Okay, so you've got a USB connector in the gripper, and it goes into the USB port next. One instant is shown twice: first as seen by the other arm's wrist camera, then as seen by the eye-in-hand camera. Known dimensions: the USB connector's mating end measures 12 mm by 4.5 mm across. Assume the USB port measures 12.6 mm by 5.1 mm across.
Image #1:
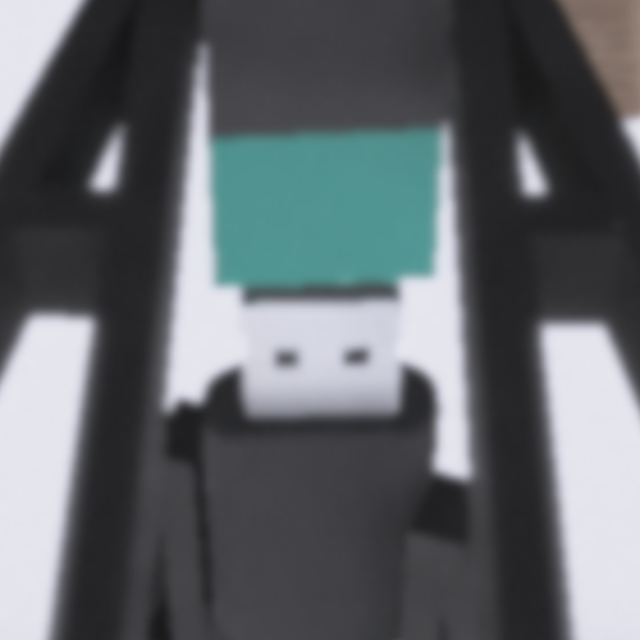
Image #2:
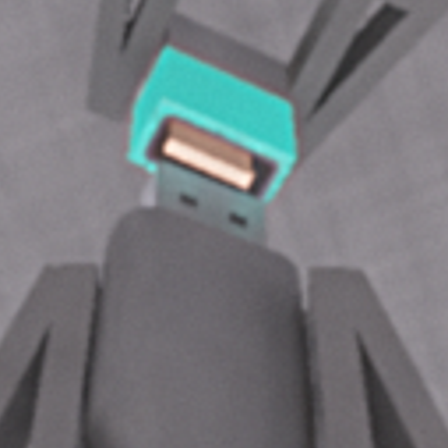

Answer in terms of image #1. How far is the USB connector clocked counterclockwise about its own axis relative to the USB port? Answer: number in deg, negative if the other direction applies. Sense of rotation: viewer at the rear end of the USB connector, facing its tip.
2
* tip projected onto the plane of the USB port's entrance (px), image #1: [320, 234]
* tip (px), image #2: [204, 197]
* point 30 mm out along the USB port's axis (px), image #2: [211, 335]
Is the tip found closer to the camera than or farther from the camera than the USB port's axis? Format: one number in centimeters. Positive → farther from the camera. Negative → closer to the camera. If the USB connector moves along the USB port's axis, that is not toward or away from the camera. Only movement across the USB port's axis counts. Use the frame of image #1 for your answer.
0.2
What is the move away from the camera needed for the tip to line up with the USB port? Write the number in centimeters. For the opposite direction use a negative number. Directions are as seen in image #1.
-0.2
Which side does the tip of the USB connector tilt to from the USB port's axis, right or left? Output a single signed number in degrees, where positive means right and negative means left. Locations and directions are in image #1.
0
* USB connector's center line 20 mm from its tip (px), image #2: [203, 315]
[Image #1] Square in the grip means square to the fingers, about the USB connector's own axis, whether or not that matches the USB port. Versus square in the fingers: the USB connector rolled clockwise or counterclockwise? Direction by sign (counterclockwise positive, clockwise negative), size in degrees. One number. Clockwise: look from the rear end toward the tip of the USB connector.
-24
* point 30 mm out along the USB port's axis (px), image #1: [319, 528]
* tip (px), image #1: [320, 281]
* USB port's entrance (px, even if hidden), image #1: [321, 251]
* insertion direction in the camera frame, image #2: [0.04, -0.60, 0.80]
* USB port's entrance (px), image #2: [212, 160]
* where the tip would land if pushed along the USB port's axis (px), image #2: [204, 175]
